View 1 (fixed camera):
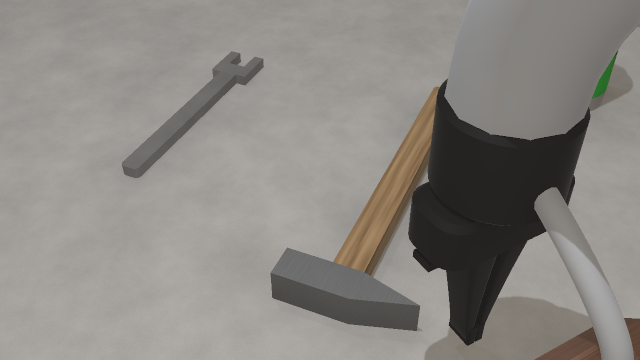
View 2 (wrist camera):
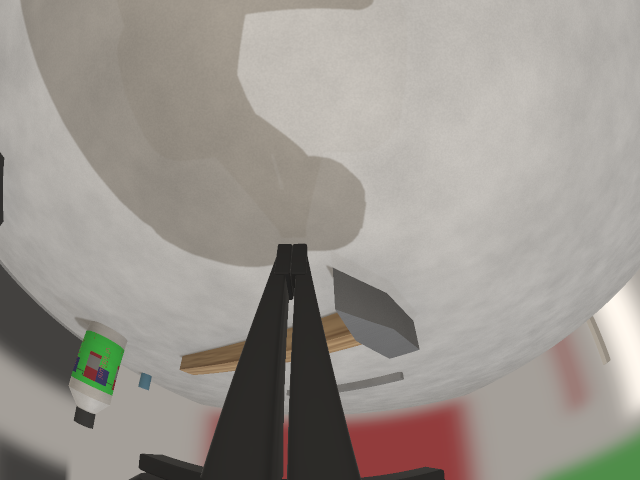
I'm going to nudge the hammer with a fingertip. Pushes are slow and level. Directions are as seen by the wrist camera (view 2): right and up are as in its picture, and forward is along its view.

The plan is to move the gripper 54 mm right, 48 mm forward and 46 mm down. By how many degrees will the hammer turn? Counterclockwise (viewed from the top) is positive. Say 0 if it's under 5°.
-23
